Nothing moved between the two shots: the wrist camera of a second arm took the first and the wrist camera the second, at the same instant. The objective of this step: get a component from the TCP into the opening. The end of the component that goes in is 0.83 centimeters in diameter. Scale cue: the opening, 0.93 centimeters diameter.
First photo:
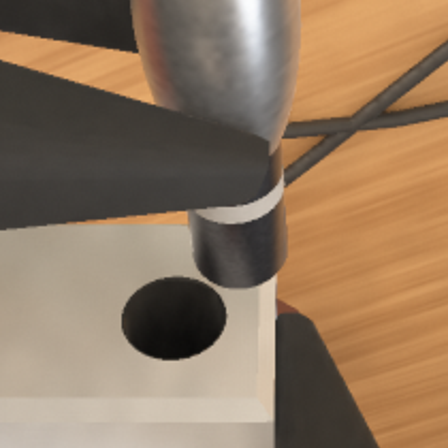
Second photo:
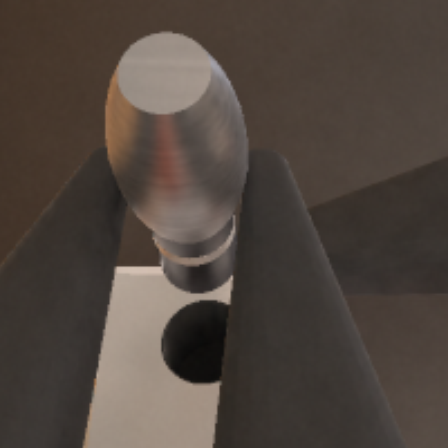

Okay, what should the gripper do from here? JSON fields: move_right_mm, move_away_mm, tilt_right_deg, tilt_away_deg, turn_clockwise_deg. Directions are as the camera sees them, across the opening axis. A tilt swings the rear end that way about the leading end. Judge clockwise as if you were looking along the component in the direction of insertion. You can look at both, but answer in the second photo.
{"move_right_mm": -1.4, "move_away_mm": -6.1, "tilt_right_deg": 0, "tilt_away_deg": 3, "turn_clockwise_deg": 0}
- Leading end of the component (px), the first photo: (240, 253)
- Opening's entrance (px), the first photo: (174, 317)
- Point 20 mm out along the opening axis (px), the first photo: (161, 166)
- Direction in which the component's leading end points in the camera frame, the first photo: [0.01, 0.70, 0.72]
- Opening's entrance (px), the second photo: (205, 341)
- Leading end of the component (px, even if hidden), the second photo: (200, 257)
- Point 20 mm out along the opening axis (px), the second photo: (188, 271)
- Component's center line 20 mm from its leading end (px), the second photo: (185, 182)
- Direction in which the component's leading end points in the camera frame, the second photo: [-0.08, 0.49, 0.87]
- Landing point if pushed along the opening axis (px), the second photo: (206, 287)
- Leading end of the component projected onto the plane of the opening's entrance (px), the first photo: (242, 313)
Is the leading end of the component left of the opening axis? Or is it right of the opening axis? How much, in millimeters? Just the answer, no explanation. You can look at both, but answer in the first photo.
6 mm right
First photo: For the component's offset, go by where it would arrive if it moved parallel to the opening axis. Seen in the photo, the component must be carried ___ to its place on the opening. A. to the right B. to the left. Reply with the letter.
B
